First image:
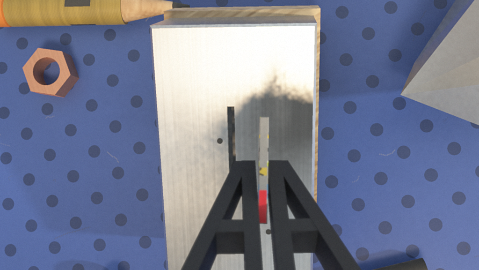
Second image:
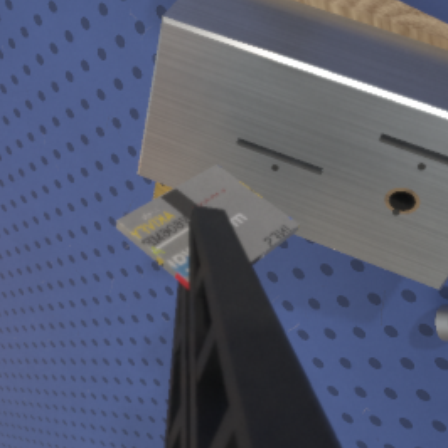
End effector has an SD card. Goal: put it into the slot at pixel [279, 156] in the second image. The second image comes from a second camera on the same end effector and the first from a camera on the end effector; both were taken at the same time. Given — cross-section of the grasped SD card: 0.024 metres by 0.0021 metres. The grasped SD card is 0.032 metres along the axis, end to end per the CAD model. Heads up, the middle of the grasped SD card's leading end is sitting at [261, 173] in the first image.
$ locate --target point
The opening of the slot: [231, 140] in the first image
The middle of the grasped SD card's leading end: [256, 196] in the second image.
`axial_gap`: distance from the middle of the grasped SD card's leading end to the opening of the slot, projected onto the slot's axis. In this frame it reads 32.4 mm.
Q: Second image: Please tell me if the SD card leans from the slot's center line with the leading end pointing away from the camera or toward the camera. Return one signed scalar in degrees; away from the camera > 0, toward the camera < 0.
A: +3
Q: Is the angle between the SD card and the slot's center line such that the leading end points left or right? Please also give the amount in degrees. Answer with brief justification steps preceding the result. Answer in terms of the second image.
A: Leading end at [256, 196]
30 mm back along its center line: [165, 255]
If it were straight, that would be at [214, 292]
The difference has a component of 59.0 px left
At about 5.22 px/mm, that's 59.0 / 5.22 = 11.3 mm
Its back end leans asin(11.3 / 30) = 22° that way, so its leading end points right
=> Right, 22 degrees
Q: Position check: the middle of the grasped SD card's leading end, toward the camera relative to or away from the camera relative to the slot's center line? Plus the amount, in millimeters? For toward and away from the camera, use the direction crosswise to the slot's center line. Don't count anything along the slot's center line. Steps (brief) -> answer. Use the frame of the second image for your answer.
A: The second image: leading end at [256, 196], slot at [279, 156]
The first image: leading end at [261, 173], slot at [231, 140]
Let g be the gap along the axis, d the offset away from the second image's camera, and s the offset to the right in the second image
s ≈ -1.3 mm
In the second image it looks 10.2 mm out along the axis: 0.61 g + 0.79 d = 10.2
In the first image it looks 11.2 mm across the axis (right is positive): -0.95 d + 0.3 s = 11.2
Solving: g = 32.5 mm, d = -12.2 mm
=> Toward, 12.2 mm
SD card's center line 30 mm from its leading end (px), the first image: [263, 170]
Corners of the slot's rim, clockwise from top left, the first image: [226, 106], [234, 106], [236, 174], [229, 174]
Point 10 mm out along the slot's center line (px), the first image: [228, 149]
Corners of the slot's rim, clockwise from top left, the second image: [238, 137], [323, 168], [320, 175], [236, 144]
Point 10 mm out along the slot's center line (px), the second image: [269, 178]
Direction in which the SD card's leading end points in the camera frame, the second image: [0.66, -0.38, 0.65]
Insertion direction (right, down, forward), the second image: [0.35, -0.60, 0.72]
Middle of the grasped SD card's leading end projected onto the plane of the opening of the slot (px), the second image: [289, 120]
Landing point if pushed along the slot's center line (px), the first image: [266, 139]
